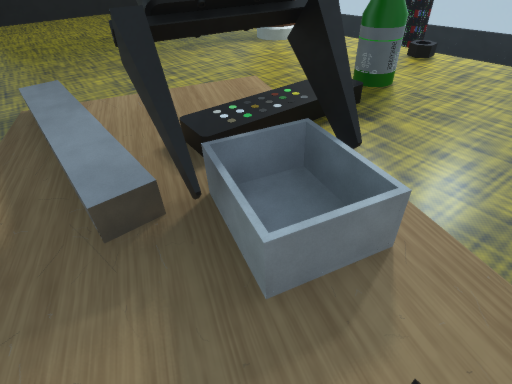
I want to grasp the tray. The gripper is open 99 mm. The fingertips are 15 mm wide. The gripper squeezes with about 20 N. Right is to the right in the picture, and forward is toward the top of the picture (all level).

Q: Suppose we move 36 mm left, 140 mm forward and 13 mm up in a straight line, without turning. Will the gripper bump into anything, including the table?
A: No
